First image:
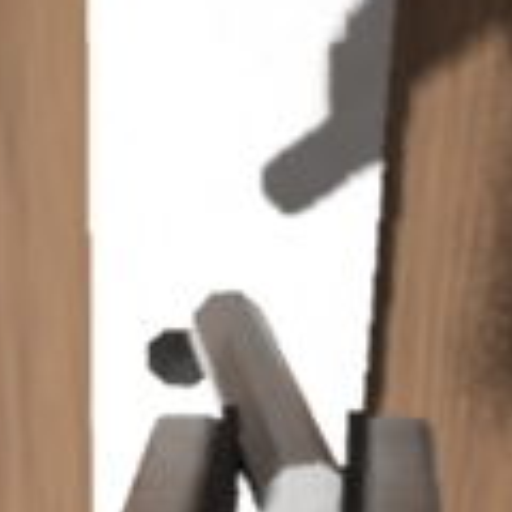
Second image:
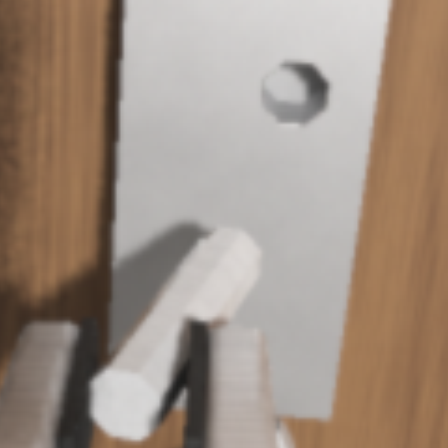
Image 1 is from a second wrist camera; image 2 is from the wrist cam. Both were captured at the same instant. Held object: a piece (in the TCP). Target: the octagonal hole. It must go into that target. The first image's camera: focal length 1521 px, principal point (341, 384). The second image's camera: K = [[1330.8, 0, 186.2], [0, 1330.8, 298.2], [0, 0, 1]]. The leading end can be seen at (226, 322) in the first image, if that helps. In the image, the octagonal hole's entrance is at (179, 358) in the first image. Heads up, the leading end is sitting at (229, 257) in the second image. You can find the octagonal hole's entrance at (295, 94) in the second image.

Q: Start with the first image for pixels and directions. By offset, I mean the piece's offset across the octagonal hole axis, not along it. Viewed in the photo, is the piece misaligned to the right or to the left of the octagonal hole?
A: Right
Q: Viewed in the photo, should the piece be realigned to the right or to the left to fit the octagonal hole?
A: Left
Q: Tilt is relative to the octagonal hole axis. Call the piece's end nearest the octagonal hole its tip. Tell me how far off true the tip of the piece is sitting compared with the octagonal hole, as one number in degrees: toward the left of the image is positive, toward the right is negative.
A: 16°
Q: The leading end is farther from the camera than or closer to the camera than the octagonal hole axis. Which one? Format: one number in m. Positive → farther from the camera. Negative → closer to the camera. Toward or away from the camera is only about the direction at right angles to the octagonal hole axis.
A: -0.0141
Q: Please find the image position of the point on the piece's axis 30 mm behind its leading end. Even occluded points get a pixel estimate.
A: (299, 492)
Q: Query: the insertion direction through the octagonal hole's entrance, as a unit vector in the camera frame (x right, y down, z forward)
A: [0.04, -0.47, 0.88]
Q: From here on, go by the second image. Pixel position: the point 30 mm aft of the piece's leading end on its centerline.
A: (130, 395)
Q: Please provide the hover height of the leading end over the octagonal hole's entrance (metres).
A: 0.0168 m
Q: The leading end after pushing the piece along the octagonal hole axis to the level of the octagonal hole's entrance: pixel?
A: (230, 194)
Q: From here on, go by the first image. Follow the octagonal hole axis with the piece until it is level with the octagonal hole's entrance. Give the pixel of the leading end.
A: (242, 251)
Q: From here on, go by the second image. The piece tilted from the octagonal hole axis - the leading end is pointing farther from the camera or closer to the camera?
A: farther
